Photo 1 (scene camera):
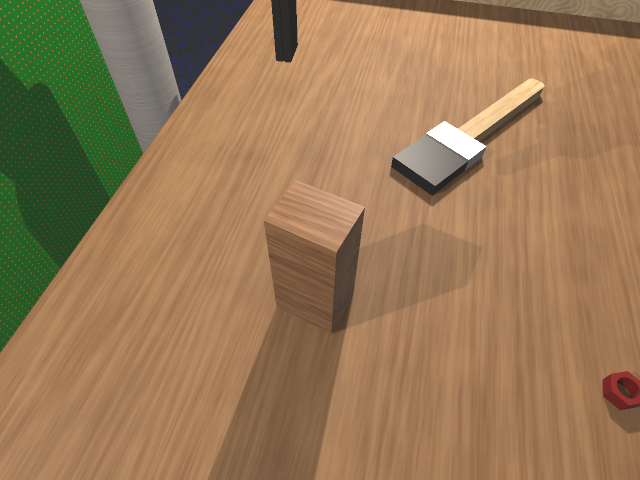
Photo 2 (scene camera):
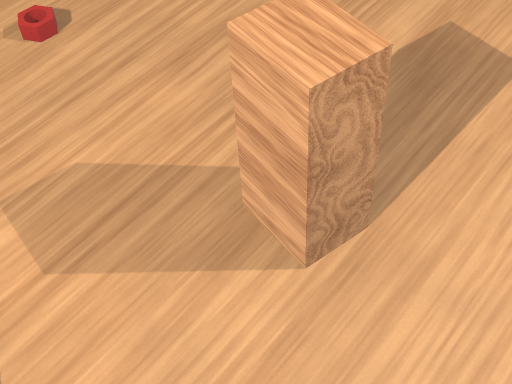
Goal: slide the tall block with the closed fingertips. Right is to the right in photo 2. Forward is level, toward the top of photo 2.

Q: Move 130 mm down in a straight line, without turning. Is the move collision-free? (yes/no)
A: yes
